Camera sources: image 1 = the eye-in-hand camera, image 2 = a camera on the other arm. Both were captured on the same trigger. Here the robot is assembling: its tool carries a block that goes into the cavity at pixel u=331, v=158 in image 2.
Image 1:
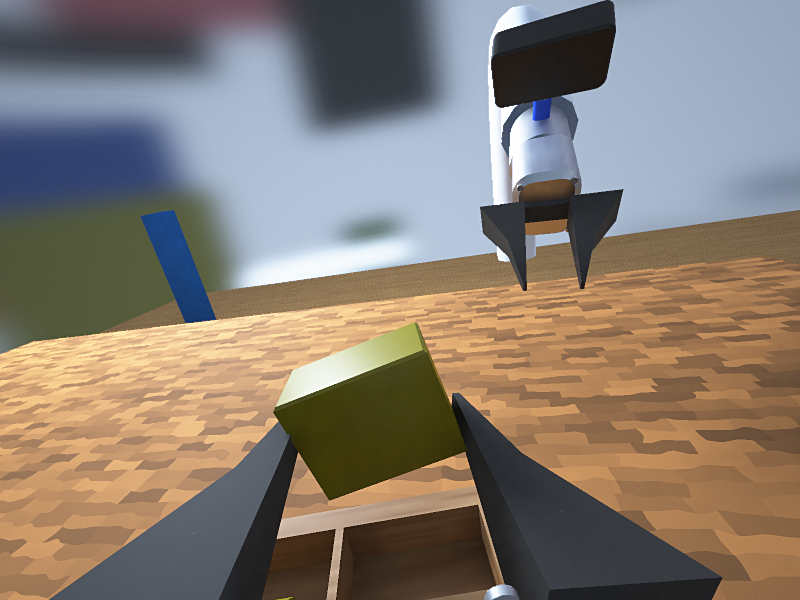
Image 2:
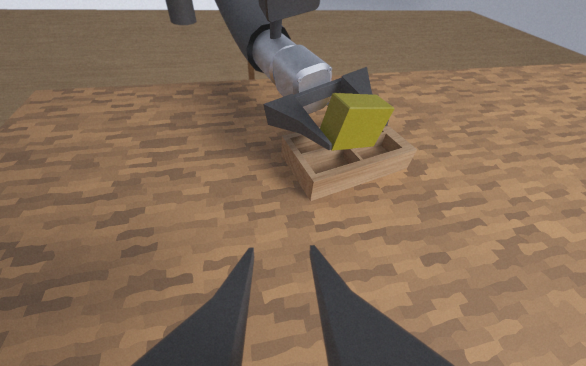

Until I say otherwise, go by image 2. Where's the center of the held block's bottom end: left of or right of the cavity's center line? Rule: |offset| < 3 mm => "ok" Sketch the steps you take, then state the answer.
Leading end at (345, 141), cavity at (331, 158)
Gap along the axis ≈ 33.1 mm
Pushed straight in, it lands at (339, 167)
Its miss has a component of 9.3 px right
Scale that way ≈ 0.96 px/mm
Offset = 9.3 / 0.96 = 9.7 mm
Answer: right

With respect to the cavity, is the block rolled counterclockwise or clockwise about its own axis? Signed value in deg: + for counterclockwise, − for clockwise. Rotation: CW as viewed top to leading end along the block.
1

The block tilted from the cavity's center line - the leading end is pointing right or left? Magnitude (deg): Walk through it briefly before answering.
Leading end at (345, 141)
30 mm back along its center line: (359, 112)
If it were straight, that would be at (353, 112)
The difference has a component of 5.7 px right
At about 1.2 px/mm, that's 5.7 / 1.2 = 4.8 mm
Its top leans asin(4.8 / 30) = 9° that way, so its leading end points left
Answer: 9° left

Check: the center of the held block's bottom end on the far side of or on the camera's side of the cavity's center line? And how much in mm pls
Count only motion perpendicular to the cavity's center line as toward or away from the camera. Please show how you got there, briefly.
Image 2: leading end at (345, 141), cavity at (331, 158)
Image 1: leading end at (396, 451), cavity at (414, 553)
Let g be the gap along the axis, d the offset away from image 2's camera, and s the offset to the right in image 2
s ≈ 9.7 mm
In image 2 it looks 17.8 mm out along the axis: 0.76 g + 0.65 d - 0.02 s = 17.8
In image 1 it looks 30.8 mm out along the axis: 0.57 g - 0.55 d + 0.61 s = 30.8
Solving: g = 33.1 mm, d = -11.0 mm
Answer: 11.0 mm to the camera's side

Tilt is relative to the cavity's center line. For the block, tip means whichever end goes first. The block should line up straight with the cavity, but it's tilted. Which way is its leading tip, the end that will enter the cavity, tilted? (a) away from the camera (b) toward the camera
b
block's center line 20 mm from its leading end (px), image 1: (375, 409)
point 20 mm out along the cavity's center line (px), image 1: (405, 513)
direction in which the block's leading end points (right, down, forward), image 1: [0.37, 0.87, 0.32]
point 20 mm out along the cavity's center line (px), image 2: (335, 143)
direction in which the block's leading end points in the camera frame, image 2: [-0.24, 0.72, 0.66]
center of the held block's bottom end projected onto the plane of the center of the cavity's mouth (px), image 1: (410, 515)
